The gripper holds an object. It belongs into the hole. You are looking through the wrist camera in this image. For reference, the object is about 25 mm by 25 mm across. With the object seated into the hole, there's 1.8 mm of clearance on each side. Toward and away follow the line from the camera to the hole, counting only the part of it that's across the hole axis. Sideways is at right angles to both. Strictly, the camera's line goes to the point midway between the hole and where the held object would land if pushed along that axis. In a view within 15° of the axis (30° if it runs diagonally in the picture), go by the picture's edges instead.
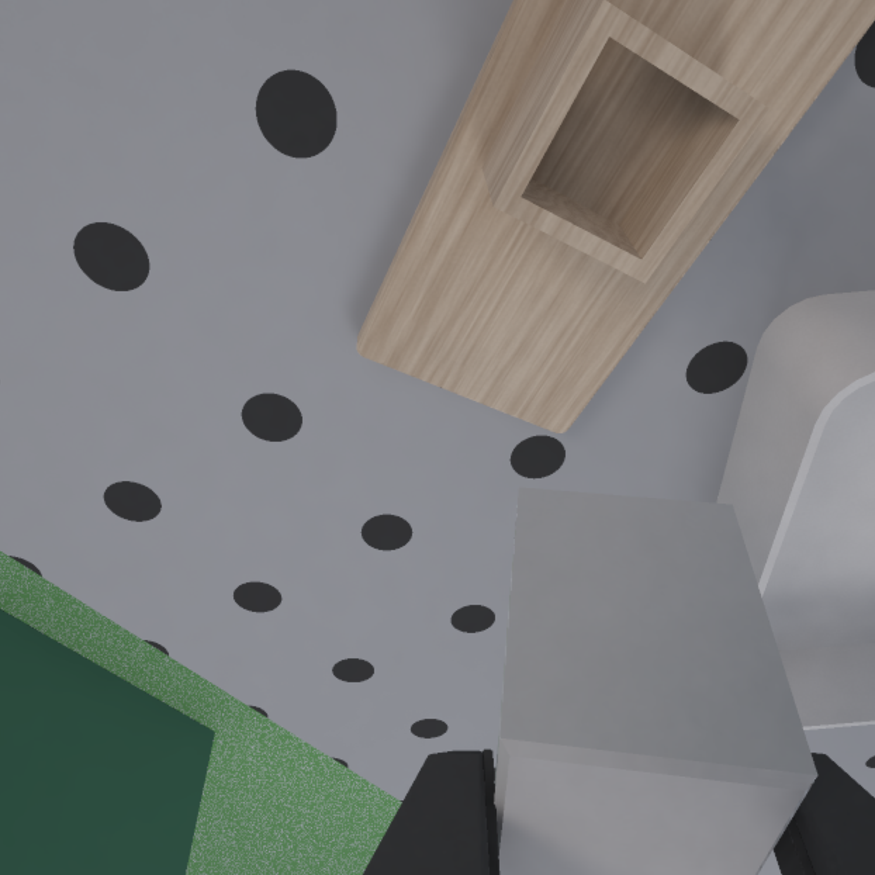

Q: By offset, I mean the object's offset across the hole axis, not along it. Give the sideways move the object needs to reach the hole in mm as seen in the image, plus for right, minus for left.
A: +28.5 mm
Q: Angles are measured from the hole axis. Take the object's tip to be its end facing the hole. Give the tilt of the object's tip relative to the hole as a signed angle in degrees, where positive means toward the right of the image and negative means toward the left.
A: +7°
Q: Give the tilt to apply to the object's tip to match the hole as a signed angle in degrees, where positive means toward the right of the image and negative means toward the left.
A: -7°
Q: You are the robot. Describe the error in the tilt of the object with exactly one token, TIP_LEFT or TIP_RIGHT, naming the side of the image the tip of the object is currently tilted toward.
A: TIP_RIGHT
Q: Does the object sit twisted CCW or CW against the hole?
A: It sits twisted 27° CCW.
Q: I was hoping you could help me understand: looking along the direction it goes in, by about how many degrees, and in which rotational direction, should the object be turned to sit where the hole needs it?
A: 27° clockwise
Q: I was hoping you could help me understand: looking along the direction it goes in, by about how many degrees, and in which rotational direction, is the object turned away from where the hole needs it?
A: 27° counterclockwise
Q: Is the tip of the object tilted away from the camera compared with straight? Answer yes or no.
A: yes
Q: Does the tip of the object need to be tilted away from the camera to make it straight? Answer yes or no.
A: no
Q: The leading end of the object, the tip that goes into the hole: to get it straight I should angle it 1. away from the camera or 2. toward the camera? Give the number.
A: 2
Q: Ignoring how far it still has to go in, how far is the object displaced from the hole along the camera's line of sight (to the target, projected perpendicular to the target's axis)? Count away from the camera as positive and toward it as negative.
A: +16.1 mm
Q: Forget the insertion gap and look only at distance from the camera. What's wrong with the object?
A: Too far from the camera.
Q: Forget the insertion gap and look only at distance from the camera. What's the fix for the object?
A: Move it toward the camera.
